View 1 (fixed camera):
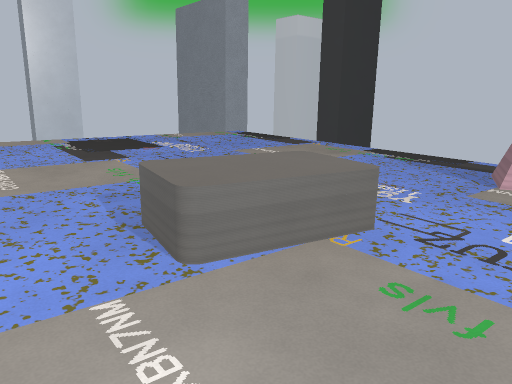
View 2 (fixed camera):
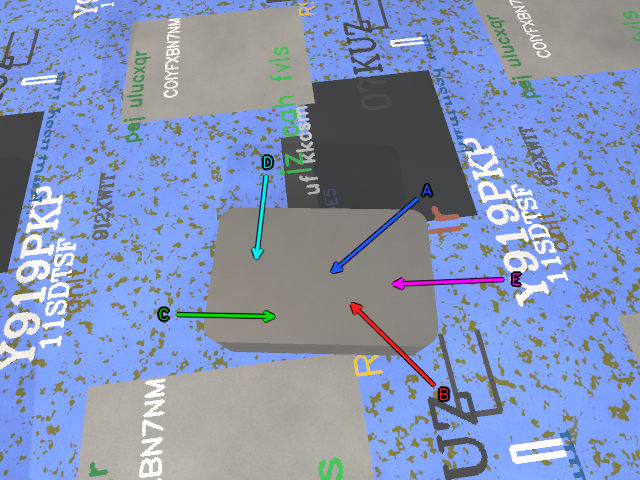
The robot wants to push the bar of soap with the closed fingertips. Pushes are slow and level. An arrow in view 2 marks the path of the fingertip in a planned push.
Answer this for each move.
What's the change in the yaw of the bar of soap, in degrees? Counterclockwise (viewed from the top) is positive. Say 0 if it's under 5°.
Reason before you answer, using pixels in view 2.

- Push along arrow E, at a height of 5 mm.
Center of mass: (321, 281)
Path: (502, 279) to (394, 284)
The line of the push goes through the center of mass.
That leaves almost no lever to turn it.
Answer: 0
